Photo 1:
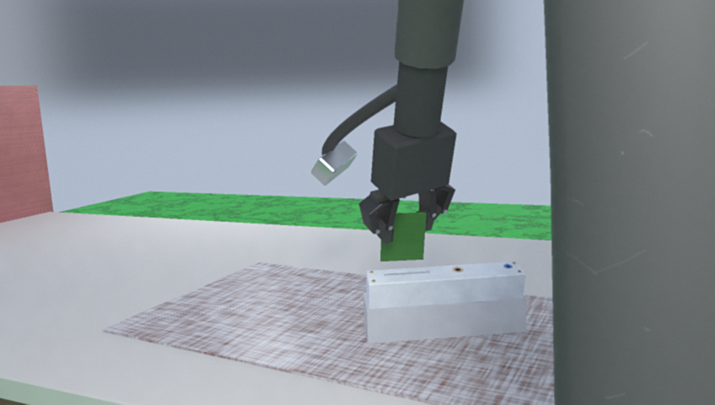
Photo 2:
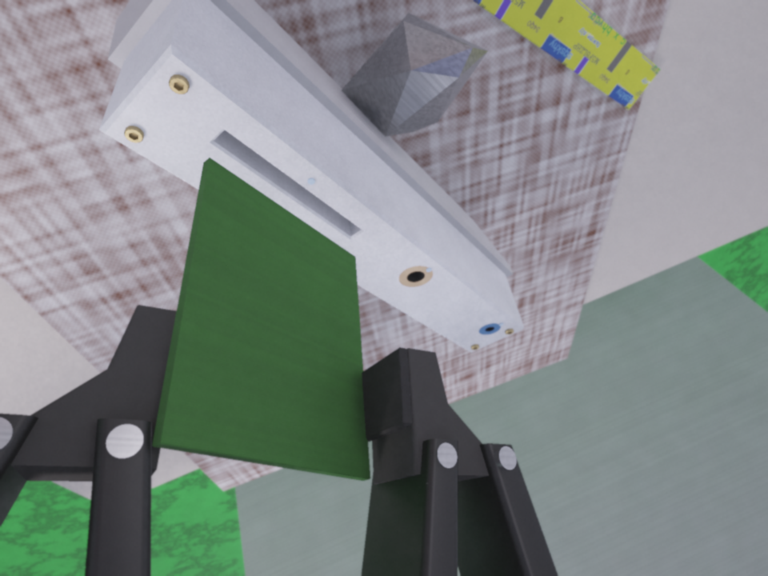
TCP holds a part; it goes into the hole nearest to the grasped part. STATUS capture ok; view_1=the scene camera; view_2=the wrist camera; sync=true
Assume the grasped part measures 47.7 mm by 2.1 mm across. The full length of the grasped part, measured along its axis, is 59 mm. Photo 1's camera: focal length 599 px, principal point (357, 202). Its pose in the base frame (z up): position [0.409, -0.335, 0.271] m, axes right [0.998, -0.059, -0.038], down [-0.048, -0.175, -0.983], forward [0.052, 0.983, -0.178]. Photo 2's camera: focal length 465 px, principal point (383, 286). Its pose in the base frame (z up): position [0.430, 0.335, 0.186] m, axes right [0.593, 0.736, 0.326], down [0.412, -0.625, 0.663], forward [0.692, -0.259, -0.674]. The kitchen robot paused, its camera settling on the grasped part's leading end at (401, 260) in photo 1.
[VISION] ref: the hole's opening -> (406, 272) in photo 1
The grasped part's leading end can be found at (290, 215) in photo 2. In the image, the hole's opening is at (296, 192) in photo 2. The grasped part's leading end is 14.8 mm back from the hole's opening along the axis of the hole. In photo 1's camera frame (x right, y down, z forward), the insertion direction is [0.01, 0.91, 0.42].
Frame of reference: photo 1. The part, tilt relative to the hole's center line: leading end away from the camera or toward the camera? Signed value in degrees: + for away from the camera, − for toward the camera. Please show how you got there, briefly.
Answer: If it were straight, the part would be seen about 60° from end-on
It's seen about 56° from end-on
Its back end leans 60 - 56 = 4° toward the camera, so its leading end points away from the camera
=> 4

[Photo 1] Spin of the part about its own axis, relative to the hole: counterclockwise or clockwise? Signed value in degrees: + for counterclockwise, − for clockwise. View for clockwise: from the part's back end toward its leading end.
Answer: -1

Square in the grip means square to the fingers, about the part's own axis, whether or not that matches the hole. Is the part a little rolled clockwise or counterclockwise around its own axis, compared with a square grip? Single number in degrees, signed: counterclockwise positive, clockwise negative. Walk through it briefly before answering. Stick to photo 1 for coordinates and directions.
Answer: Across its leading end, its midline runs from (380, 261) to (423, 259)
Square in the fingers, that would run from (383, 266) to (419, 254)
So it's rolled about 25° clockwise
=> -25

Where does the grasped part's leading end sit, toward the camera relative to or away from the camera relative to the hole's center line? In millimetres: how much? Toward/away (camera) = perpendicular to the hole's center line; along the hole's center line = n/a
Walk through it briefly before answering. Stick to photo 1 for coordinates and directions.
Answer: Photo 1: leading end at (401, 260), hole at (406, 272)
Photo 2: leading end at (290, 215), hole at (296, 192)
Let g be the gap along the axis, d the offset away from photo 1's camera, and s the offset to the right in photo 1
s ≈ -5.8 mm
In photo 1 it looks 13.6 mm out along the axis: 0.85 g + 0.53 d = 13.6
In photo 2 it looks 5.7 mm out along the axis: 0.67 g - 0.43 d + 0.6 s = 5.7
Solving: g = 14.9 mm, d = 1.8 mm
=> Away, 1.8 mm

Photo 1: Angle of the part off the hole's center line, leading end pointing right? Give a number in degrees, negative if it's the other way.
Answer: -1
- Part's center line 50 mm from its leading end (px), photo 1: (403, 221)
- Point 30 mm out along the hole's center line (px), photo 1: (407, 249)
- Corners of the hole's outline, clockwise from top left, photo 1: (384, 273), (428, 270), (429, 272), (384, 275)
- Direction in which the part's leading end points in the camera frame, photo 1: [0.00, 0.88, 0.48]
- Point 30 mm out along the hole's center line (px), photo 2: (299, 278)
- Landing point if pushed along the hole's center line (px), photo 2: (289, 175)
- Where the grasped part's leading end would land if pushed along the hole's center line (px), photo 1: (401, 271)

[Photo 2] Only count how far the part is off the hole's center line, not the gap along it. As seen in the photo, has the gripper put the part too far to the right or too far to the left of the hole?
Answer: It has put it too far to the left.
